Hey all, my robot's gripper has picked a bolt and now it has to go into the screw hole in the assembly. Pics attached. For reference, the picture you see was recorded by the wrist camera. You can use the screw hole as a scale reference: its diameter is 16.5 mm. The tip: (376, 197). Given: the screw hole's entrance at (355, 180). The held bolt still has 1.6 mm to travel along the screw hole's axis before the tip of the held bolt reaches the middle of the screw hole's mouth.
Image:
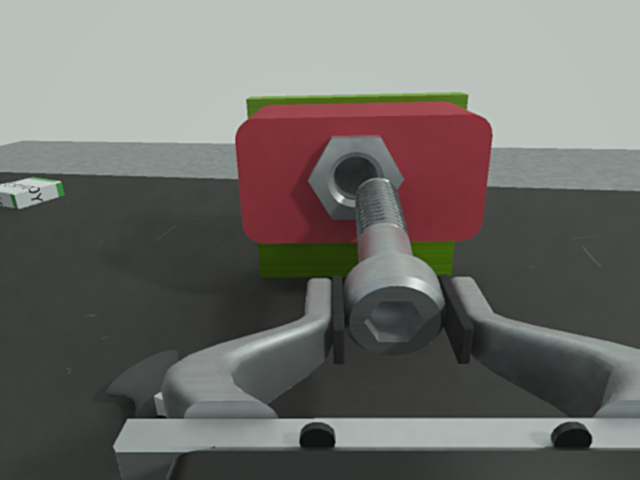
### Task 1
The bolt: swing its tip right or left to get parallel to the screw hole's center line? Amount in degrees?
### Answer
Left, 4 degrees

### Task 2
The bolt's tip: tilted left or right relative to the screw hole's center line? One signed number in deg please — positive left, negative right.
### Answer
-4

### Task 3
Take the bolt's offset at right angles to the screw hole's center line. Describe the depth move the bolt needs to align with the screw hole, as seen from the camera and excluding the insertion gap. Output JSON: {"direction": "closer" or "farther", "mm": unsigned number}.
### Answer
{"direction": "closer", "mm": 7.7}

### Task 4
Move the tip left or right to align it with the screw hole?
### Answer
Left

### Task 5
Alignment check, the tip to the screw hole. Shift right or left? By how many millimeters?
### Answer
Left, 5.7 mm

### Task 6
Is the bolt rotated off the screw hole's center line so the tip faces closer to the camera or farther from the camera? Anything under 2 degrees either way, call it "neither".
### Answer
Closer
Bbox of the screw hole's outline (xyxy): [333, 157, 378, 201]
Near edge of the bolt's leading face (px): (371, 179)
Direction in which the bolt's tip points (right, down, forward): [0.04, -0.52, 0.86]
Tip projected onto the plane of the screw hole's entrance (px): (376, 195)
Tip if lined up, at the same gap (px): (356, 181)
